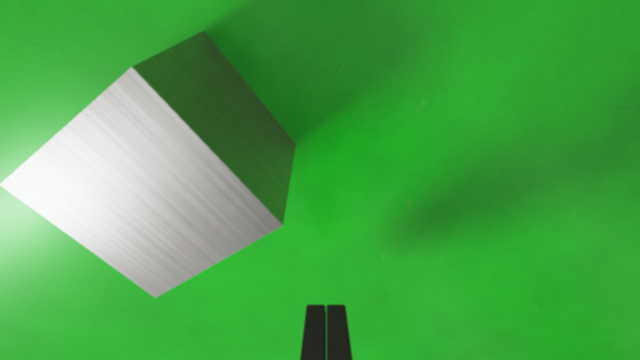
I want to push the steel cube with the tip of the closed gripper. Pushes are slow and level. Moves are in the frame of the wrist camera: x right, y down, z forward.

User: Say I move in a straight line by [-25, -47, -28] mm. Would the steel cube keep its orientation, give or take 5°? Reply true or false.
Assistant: false

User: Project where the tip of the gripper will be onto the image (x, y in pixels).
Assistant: [241, 198]

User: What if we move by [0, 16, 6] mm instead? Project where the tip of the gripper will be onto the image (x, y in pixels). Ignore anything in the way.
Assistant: [325, 357]

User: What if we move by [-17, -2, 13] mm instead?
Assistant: [284, 304]

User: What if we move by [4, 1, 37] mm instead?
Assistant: [334, 293]

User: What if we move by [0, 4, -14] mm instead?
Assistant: [326, 351]

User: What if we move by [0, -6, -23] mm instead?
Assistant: [327, 333]
